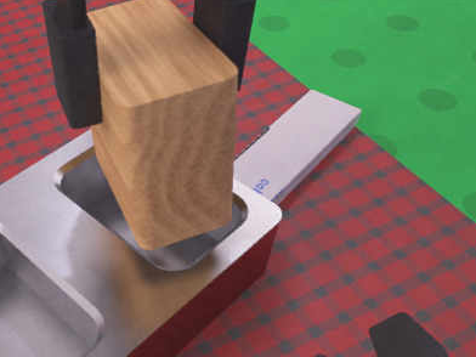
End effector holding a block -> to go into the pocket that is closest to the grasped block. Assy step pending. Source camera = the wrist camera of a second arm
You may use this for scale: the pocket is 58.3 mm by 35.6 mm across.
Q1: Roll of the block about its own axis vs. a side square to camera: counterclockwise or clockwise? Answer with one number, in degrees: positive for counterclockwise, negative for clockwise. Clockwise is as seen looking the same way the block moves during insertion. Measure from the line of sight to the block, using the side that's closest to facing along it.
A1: 16

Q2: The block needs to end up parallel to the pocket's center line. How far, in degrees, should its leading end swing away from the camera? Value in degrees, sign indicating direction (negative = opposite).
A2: 4

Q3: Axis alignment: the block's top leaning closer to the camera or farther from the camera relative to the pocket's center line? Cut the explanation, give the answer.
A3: Farther

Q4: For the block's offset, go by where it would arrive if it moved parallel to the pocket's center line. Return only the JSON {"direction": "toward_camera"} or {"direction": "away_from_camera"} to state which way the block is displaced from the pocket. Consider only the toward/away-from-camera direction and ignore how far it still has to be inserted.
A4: {"direction": "toward_camera"}

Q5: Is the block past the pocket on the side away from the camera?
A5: No

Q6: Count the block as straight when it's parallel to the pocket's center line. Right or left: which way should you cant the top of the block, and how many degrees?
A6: Right, 5 degrees

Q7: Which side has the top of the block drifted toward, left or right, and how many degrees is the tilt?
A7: Left, 5°

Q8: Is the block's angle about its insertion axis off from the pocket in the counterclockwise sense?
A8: No.

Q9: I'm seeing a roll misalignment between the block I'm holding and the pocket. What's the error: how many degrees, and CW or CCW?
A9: 25° CW

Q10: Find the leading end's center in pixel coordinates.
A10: (158, 184)

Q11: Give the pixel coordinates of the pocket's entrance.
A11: (147, 193)

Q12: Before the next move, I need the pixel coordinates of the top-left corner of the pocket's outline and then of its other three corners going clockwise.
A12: (50, 177), (125, 129), (251, 209), (174, 273)

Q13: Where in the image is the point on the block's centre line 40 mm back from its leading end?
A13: (145, 61)

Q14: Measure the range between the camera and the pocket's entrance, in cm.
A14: 16.7 cm

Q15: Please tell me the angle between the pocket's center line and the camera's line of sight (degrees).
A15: 45°

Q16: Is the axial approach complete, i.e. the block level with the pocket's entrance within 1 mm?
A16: No

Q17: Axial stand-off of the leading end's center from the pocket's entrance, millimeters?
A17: 7.2 mm

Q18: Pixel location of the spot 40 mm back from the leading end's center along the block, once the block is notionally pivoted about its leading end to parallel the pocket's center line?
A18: (158, 65)

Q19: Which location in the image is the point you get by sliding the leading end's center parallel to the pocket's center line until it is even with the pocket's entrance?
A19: (158, 200)
